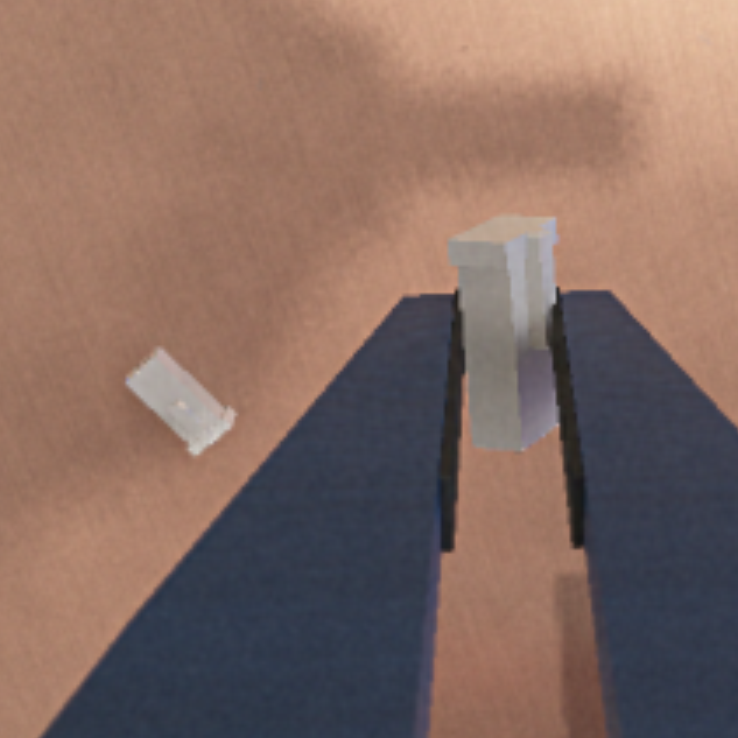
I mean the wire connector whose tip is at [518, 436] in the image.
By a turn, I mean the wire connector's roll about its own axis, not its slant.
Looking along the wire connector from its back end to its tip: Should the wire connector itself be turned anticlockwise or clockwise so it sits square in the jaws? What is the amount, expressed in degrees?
28° anticlockwise
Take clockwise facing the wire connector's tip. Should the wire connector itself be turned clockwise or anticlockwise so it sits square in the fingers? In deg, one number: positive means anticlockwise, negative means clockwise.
-28
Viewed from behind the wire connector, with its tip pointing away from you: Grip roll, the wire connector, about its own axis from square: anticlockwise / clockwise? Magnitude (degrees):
28° clockwise
